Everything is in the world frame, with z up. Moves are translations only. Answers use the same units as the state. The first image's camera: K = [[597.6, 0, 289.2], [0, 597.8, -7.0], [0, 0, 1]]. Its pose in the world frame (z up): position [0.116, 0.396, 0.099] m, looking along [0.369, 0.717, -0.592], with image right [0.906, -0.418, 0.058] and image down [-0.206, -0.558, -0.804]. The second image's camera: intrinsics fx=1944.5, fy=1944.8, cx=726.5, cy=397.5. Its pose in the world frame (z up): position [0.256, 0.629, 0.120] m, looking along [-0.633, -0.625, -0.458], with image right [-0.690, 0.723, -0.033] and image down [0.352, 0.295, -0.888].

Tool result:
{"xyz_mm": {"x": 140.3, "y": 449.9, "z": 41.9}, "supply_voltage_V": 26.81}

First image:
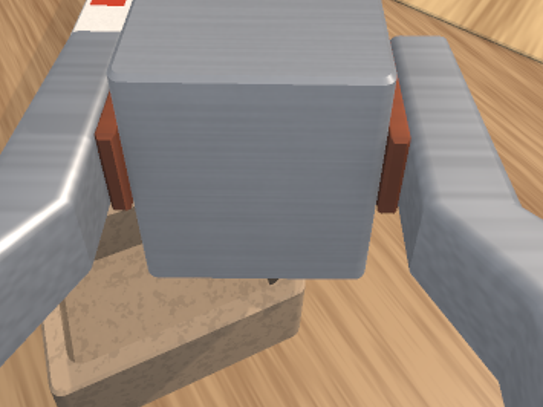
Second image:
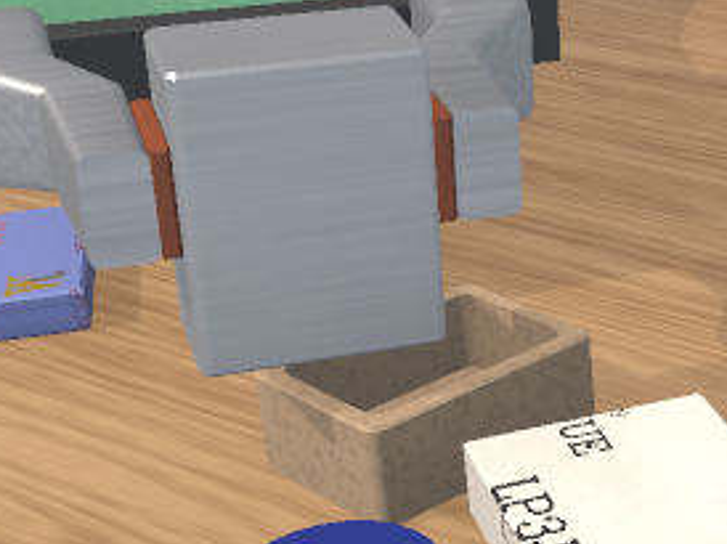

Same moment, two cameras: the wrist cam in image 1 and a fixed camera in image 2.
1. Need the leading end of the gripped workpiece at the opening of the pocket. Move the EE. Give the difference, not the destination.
{"x": -13.5, "y": 3.5, "z": -6.9}
